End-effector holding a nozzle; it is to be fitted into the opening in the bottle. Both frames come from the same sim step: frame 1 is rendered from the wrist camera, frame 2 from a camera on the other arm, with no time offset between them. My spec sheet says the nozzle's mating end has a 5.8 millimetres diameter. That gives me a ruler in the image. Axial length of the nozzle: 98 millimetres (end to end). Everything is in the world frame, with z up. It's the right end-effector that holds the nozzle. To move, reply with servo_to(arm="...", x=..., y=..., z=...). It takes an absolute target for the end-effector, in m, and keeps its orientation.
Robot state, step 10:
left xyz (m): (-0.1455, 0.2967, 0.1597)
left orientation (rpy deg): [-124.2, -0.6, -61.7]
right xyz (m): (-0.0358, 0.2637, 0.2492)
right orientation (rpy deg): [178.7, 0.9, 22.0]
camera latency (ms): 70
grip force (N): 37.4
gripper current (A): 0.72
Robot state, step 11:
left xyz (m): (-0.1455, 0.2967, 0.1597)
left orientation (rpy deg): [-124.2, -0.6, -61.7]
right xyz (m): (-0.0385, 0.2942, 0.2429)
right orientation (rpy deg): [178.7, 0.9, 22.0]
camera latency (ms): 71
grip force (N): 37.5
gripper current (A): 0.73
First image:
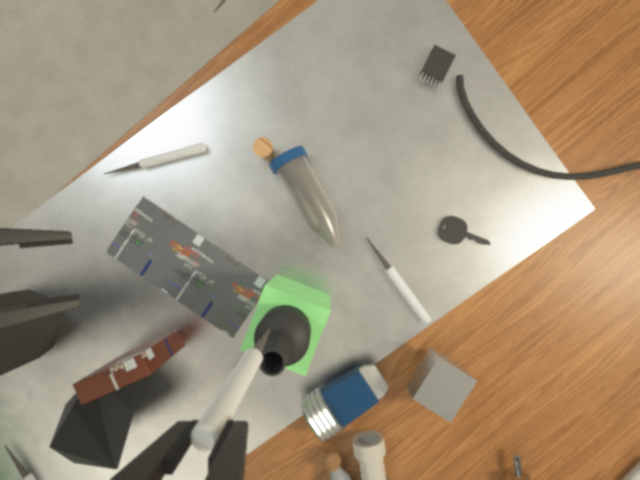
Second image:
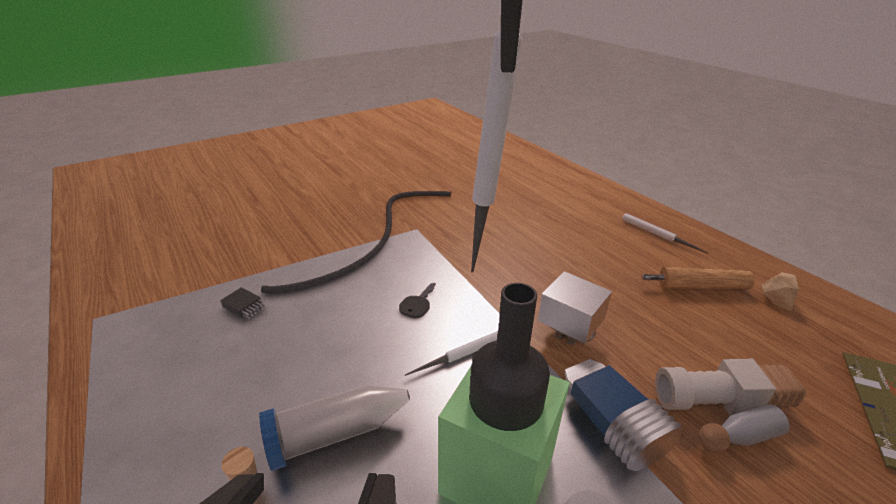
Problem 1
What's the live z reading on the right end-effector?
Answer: 0.2429 m
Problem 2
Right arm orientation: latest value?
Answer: [178.7, 0.9, 22.0]
